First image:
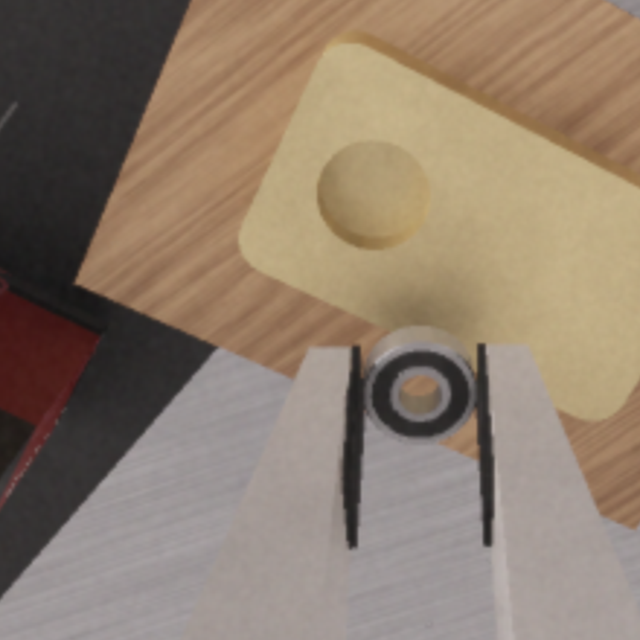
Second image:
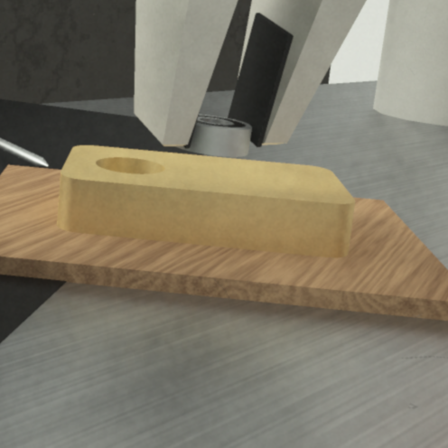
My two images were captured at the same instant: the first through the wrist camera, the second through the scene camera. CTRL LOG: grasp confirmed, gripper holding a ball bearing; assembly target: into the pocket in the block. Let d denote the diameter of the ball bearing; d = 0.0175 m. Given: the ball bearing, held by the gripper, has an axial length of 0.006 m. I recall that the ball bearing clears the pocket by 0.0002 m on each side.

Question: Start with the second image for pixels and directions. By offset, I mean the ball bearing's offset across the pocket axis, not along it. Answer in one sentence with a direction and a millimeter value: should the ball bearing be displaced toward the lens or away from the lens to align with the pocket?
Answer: It should be displaced 19.7 mm away from the lens.
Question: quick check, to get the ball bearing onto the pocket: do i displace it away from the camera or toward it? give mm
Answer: away from the camera, 19.7 mm
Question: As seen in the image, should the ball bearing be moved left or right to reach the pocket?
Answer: Left
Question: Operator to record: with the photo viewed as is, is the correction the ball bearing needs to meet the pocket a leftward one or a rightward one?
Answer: Leftward
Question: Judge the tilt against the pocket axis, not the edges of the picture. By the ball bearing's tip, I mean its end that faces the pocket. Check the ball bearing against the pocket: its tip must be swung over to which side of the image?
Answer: Right
